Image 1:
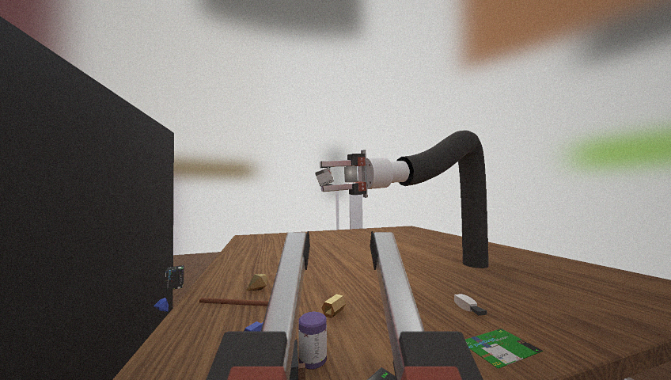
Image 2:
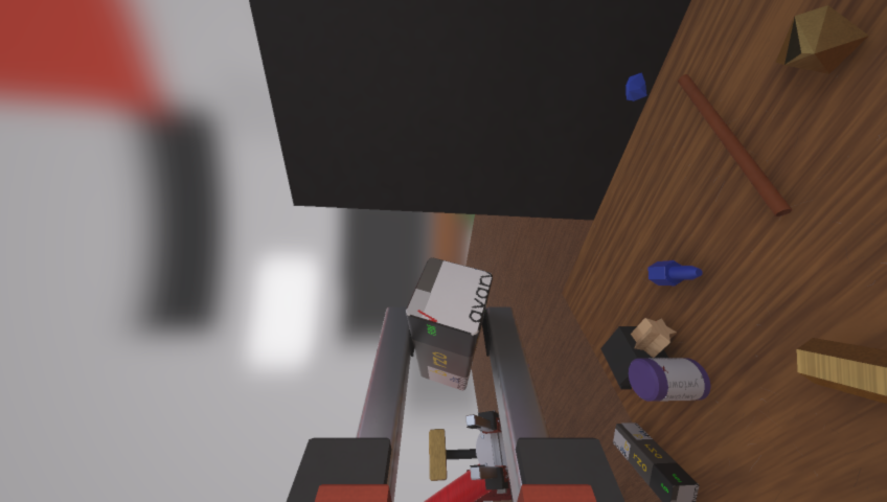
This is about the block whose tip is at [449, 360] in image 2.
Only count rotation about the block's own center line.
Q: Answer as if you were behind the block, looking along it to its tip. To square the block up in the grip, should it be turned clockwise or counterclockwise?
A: Counterclockwise

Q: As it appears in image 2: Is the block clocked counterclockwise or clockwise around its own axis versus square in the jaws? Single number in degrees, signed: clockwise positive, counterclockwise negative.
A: 18

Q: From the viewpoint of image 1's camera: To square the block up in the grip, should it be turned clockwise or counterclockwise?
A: Clockwise

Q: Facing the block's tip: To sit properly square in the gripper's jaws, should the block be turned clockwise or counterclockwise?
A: Clockwise
